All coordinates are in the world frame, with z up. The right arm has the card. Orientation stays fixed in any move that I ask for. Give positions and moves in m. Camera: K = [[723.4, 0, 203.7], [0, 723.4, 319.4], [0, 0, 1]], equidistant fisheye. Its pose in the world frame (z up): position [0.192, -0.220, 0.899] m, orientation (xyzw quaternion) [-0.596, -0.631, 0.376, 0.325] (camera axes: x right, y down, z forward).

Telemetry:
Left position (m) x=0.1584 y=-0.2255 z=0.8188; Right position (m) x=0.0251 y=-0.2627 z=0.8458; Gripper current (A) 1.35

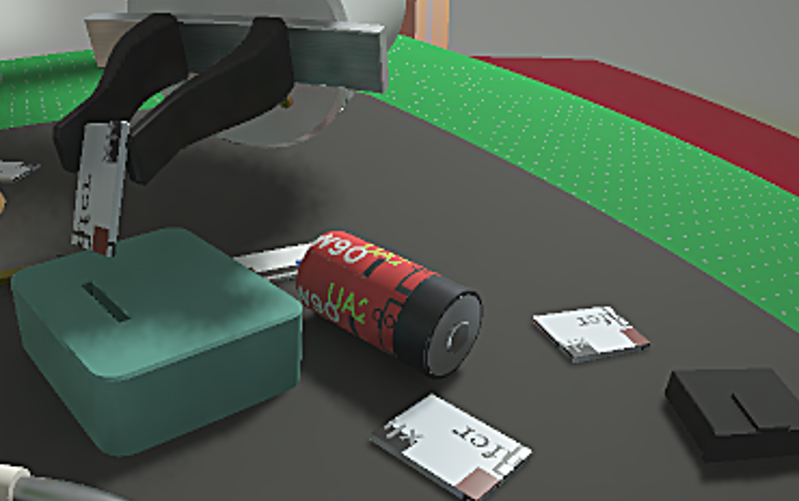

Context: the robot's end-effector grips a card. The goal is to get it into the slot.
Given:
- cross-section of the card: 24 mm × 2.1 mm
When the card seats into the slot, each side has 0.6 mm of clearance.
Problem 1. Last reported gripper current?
1.35 A

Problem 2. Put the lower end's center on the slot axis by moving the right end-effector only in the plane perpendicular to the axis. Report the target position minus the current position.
x=-0.0017 y=0.0014 z=0.0000
